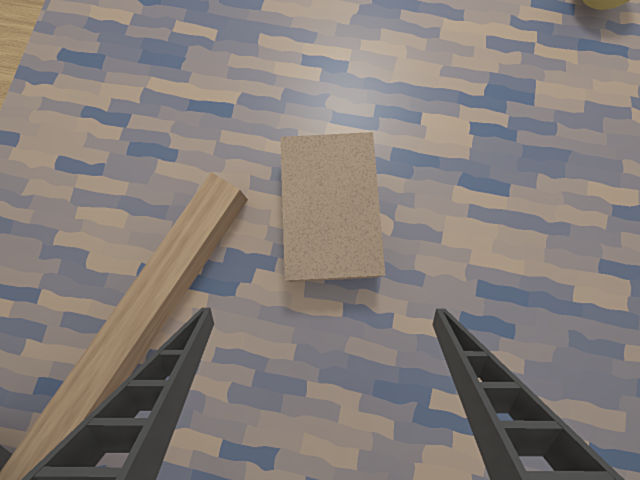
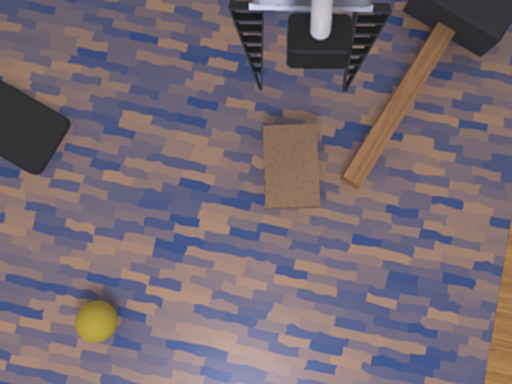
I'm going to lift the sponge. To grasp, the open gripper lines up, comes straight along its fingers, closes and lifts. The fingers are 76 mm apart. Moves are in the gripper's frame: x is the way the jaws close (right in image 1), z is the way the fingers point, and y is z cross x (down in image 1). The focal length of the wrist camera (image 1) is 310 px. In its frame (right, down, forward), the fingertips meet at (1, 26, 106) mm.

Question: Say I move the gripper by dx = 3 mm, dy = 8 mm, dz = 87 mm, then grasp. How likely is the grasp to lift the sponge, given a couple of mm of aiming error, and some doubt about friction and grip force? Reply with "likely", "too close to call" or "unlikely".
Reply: too close to call
